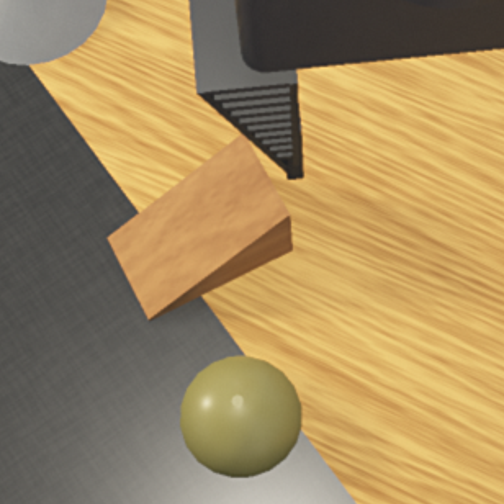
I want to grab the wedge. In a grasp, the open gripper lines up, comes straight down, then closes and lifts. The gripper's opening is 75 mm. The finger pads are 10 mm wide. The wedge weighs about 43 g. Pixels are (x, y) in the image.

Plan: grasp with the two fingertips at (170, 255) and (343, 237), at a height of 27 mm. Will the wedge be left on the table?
Yes.
